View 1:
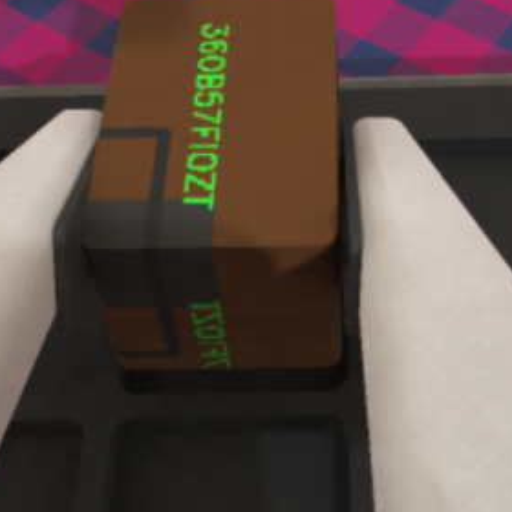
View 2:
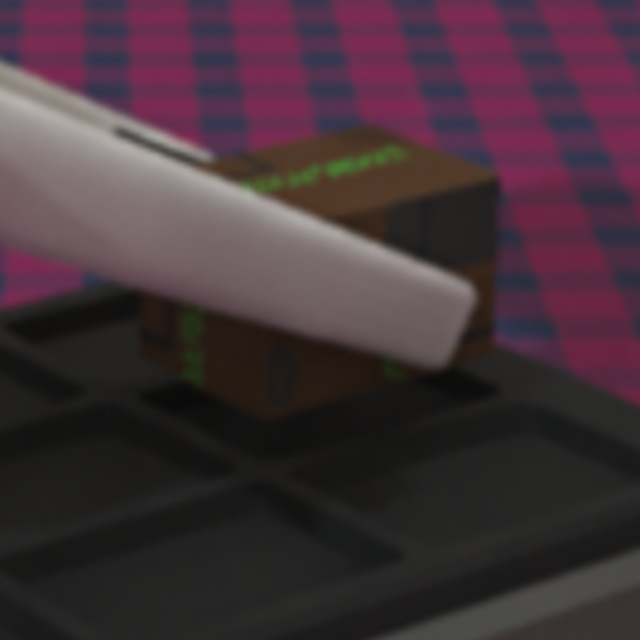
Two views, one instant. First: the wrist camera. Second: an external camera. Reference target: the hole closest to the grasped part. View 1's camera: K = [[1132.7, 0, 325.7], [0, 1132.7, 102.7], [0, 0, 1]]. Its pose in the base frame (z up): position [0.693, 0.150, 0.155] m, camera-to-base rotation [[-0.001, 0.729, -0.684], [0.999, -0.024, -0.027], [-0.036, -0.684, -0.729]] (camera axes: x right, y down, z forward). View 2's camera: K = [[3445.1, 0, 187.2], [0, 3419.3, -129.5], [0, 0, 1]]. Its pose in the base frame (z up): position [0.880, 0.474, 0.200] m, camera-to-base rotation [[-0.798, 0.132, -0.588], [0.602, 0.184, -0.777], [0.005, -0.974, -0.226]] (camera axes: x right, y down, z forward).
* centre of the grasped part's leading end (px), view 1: (237, 235)
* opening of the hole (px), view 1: (240, 256)
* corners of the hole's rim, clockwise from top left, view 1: (151, 145), (345, 140), (348, 391), (116, 395)
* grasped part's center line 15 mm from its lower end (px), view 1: (227, 165)
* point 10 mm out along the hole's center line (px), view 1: (234, 213)
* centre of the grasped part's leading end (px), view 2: (317, 353)
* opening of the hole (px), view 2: (320, 393)
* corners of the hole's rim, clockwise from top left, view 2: (129, 394), (369, 329), (510, 391), (265, 464)
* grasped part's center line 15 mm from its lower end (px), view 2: (319, 249)
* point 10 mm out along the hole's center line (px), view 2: (321, 324)
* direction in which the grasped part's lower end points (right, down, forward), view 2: [-0.01, 0.97, 0.23]
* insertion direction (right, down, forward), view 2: [-0.01, 0.97, 0.23]
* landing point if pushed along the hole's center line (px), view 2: (317, 394)
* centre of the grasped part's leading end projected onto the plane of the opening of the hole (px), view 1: (241, 260)
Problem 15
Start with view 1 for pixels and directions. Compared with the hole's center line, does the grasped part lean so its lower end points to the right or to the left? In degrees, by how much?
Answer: 0°
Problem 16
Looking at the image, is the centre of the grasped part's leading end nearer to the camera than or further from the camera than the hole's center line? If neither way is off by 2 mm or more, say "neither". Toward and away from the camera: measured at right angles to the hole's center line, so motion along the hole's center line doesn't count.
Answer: neither
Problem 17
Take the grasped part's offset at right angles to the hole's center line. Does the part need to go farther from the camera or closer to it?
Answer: Farther from the camera, by 1 mm.
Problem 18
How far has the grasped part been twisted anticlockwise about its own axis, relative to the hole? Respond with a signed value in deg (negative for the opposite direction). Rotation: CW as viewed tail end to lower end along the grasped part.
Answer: 0
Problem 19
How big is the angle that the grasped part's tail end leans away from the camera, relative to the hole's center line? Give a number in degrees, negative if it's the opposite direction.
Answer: 0
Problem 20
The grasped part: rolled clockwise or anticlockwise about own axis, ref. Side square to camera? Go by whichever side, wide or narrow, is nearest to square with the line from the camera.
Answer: clockwise
